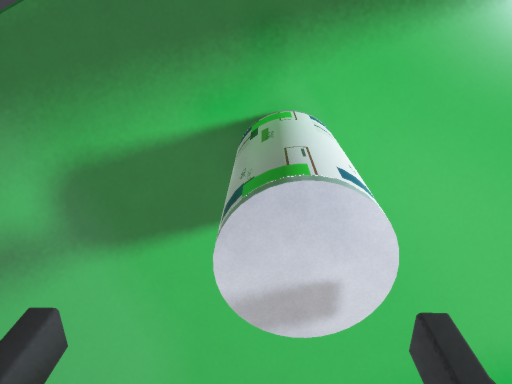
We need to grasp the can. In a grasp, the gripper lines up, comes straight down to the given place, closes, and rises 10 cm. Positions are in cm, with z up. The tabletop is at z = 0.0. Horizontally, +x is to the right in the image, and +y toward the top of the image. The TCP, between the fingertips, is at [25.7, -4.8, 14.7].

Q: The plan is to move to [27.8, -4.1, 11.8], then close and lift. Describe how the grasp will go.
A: It's held firmly, and lifts cleanly.
